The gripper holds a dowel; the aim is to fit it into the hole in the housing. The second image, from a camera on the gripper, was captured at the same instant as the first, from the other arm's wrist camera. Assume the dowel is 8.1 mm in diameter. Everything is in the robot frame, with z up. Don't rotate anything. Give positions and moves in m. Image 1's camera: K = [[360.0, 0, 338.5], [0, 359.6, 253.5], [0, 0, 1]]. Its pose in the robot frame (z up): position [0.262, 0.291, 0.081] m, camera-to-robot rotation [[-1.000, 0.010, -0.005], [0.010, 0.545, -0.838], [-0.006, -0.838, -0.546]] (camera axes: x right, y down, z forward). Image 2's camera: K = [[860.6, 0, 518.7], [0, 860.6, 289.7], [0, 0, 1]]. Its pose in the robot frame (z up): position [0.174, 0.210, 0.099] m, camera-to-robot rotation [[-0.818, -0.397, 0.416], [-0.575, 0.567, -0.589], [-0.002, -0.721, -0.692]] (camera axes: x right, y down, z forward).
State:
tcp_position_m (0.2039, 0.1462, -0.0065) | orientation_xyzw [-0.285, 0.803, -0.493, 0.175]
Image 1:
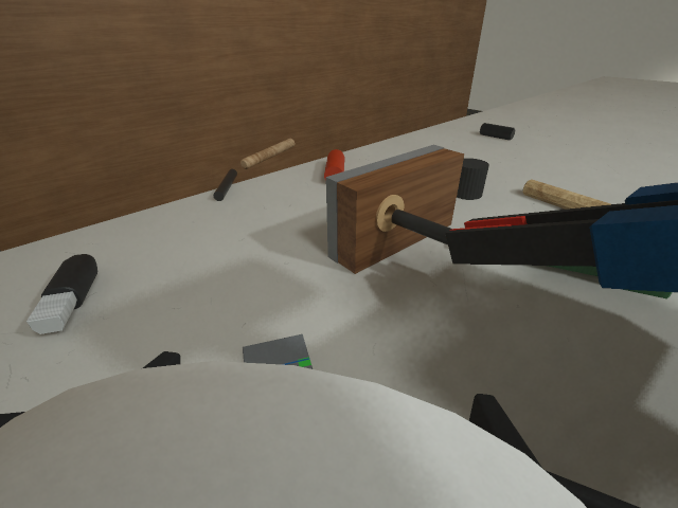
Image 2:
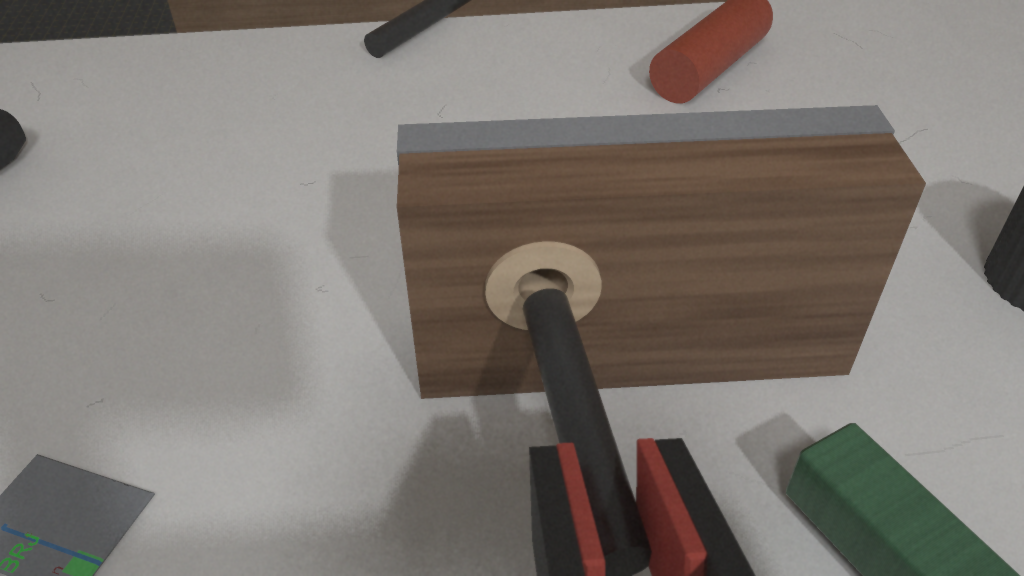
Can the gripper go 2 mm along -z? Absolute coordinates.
(0.2039, 0.1462, -0.0085)
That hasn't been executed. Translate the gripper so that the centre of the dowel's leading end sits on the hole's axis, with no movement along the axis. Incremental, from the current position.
(0.0000, 0.0000, 0.0002)
